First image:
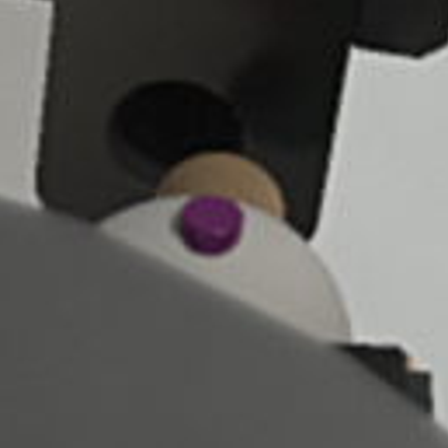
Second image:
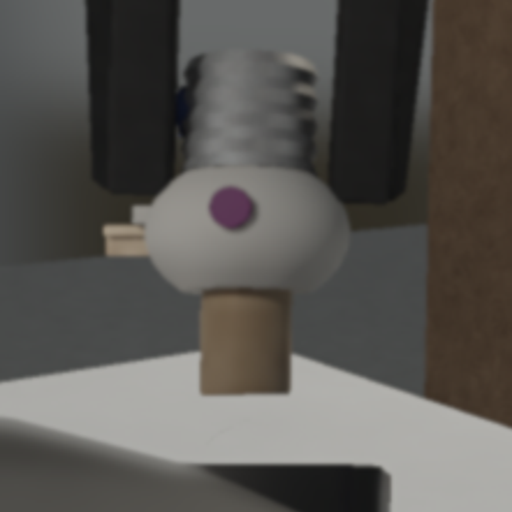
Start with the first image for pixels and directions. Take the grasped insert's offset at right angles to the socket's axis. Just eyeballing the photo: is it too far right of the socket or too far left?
It's too far right.

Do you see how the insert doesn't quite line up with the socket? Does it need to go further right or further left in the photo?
It needs to go further left.

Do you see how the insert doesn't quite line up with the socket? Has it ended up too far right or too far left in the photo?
It's ended up too far right.

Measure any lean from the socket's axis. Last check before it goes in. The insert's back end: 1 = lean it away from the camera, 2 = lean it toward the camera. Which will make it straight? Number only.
1
